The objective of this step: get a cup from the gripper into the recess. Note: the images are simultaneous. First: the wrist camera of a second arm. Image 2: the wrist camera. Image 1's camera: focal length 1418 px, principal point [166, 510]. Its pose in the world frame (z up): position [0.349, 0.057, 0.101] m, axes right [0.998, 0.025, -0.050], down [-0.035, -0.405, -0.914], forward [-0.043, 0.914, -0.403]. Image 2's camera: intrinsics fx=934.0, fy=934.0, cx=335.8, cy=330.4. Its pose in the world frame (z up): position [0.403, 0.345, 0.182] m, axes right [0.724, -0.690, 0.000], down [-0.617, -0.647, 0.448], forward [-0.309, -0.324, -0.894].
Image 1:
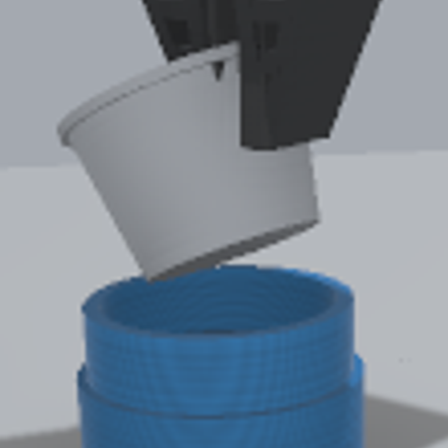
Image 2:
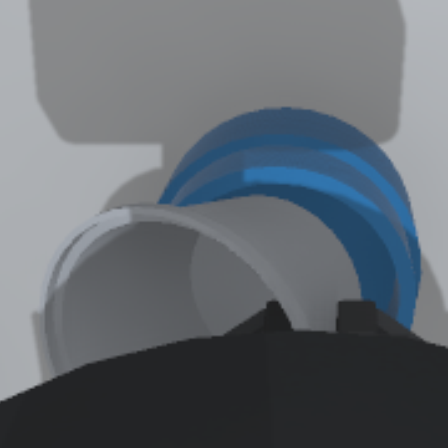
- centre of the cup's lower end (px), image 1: [233, 252]
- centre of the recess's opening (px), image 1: [217, 299]
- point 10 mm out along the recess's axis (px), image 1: [215, 243]
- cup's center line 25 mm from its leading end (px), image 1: [188, 116]
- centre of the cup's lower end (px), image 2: [272, 290]
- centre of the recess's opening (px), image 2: [278, 300]
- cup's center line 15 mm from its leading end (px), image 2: [225, 325]
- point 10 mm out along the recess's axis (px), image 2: [275, 325]
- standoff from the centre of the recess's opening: 7 mm
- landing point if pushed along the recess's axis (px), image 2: [274, 273]
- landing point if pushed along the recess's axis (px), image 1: [234, 292]
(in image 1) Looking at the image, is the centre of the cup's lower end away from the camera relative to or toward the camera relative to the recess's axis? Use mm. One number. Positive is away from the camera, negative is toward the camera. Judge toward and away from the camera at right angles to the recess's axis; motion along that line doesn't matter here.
4
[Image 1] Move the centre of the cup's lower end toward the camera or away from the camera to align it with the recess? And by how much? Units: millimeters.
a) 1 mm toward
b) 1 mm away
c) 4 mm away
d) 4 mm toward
d
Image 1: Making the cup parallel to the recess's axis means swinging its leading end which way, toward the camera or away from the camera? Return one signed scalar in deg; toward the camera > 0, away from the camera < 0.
-19
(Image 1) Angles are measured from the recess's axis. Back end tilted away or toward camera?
away
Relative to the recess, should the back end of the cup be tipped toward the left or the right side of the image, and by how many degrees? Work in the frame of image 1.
Toward the right side, 17 degrees
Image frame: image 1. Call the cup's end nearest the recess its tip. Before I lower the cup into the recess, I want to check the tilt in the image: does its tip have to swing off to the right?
No
